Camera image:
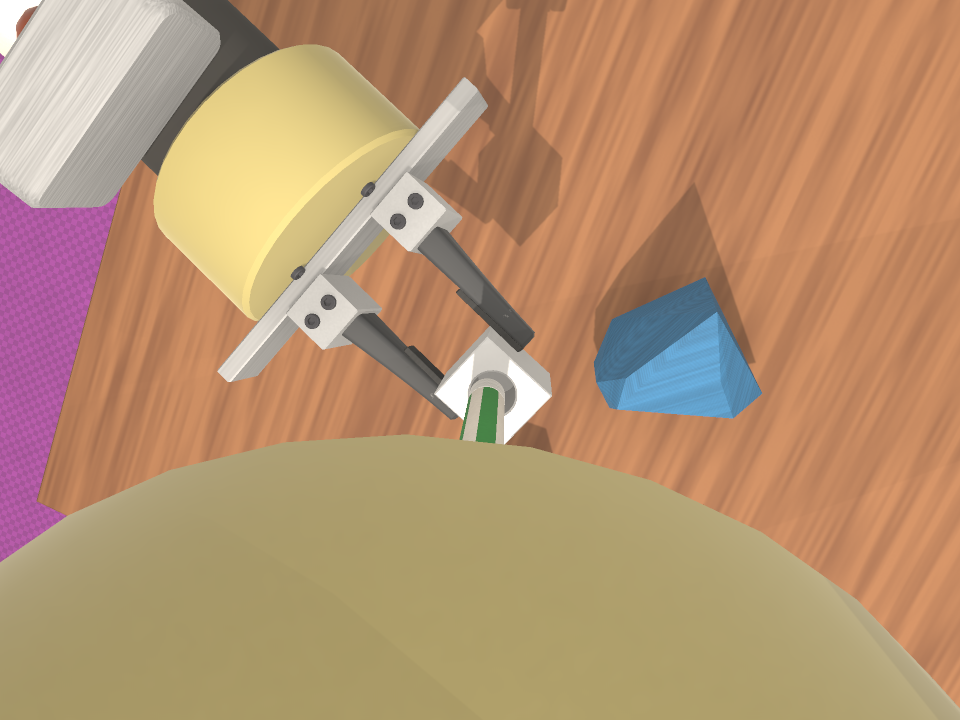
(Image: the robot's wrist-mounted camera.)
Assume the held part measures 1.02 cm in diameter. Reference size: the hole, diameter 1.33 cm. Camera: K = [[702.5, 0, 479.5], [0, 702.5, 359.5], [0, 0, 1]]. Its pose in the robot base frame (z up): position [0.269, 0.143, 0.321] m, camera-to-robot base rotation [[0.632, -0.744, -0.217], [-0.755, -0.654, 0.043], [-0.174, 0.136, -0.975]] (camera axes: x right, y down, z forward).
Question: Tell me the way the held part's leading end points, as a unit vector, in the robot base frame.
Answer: [-0.03, 0.15, -0.99]

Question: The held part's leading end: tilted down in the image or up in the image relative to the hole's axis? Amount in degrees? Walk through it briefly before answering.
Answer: Leading end at [487, 394]
30 mm back along its center line: [483, 426]
If it were straight, that would be at [479, 424]
The difference has a component of 2.3 px down in the image
At about 3.94 px/mm, that's 2.3 / 3.94 = 0.6 mm
Its back end leans asin(0.6 / 30) = 1° that way, so its leading end points up in the image
Answer: Up, 1 degree

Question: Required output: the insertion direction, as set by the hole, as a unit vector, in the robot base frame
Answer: [-0.02, 0.11, -0.99]

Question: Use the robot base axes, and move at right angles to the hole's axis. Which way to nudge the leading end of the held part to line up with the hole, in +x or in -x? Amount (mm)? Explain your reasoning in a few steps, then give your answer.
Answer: Move right ≈ 1.5 mm, along [0.64, -0.77, -0.10]
Move down in the image ≈ 0.0 mm, along [-0.77, -0.63, -0.05]
x: 1.5 × 0.64 + 0.0 × -0.77 = 1.0 mm
Answer: +x, 1.0 mm

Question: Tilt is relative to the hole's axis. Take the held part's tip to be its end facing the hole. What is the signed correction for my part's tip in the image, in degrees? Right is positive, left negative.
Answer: 2°

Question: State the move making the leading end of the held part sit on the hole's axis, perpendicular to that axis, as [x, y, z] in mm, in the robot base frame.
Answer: [0.9, -1.2, -0.1]

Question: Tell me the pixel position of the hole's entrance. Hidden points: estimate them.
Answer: [492, 394]

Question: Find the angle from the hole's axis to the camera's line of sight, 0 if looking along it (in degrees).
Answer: 14 degrees

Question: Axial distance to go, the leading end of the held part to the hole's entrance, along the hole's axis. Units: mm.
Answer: Hard to tell when looking along the axis: roughly 0 to 14 mm. A side view would settle it.

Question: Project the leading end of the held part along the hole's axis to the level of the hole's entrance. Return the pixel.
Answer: [487, 394]
